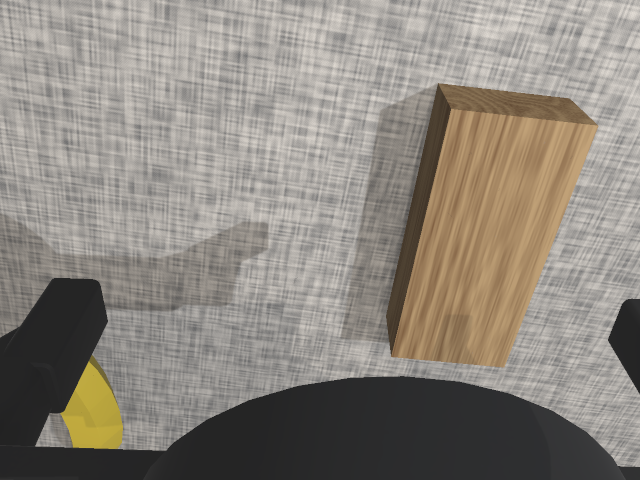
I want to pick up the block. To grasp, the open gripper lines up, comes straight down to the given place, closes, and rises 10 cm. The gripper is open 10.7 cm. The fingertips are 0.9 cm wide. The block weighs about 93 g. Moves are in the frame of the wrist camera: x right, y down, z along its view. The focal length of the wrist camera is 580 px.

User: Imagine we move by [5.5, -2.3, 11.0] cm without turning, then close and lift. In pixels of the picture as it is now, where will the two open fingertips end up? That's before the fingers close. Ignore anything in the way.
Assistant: [344, 213] and [610, 223]

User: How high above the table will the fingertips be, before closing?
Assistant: 1.1 cm

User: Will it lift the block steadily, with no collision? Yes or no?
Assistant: Yes
